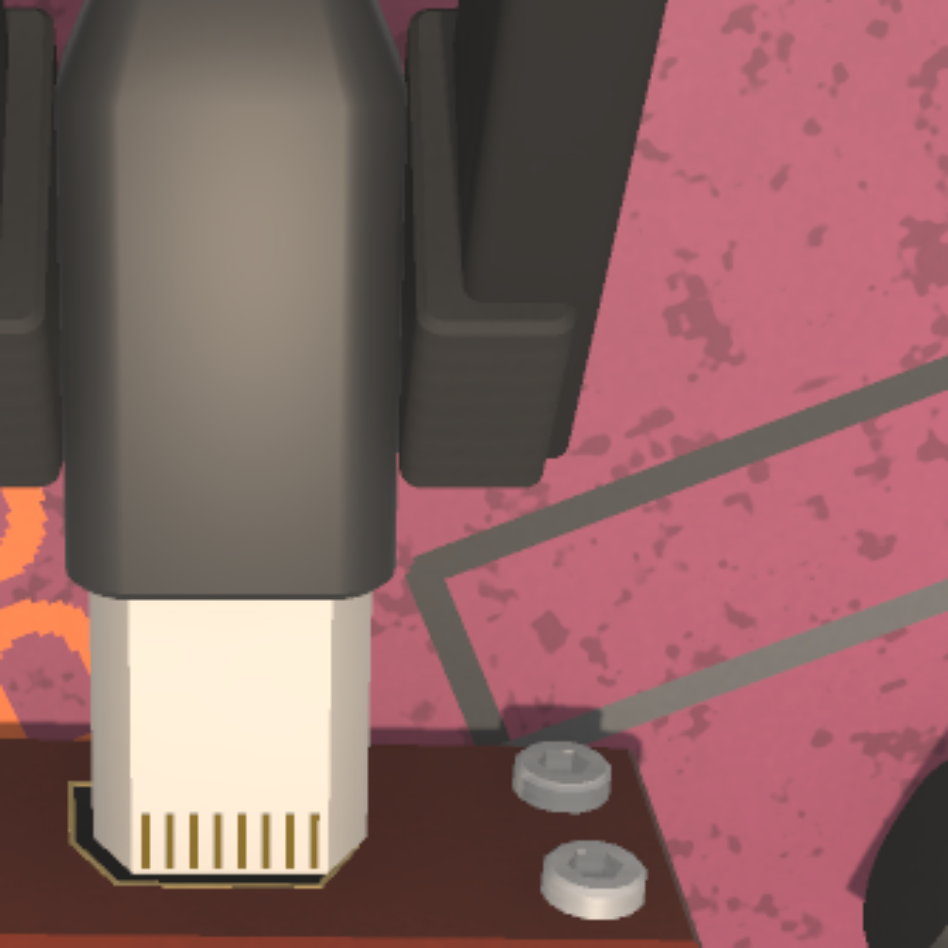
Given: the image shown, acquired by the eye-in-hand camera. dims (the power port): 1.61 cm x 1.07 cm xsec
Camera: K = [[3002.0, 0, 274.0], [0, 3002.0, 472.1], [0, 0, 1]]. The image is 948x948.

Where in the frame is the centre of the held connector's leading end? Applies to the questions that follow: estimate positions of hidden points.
(230, 832)
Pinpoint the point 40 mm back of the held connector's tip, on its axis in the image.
(231, 165)
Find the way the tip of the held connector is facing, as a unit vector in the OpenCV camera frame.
[-0.01, 0.93, 0.38]
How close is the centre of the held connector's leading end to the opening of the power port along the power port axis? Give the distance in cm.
0.07 cm
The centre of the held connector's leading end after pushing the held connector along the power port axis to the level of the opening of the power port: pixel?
(229, 842)
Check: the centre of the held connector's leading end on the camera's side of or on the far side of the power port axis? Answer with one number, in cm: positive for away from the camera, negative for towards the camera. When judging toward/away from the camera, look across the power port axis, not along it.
-0.09
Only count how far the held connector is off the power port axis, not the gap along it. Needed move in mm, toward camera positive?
-0.9 mm
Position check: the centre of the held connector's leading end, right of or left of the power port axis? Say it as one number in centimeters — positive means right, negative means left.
0.09
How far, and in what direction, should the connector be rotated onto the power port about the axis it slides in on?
3 degrees counterclockwise
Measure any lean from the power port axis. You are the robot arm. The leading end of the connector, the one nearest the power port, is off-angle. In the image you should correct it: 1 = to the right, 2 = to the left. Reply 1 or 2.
2
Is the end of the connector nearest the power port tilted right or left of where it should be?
right
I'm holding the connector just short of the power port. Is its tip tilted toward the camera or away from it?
Toward the camera.
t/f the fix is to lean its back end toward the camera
true
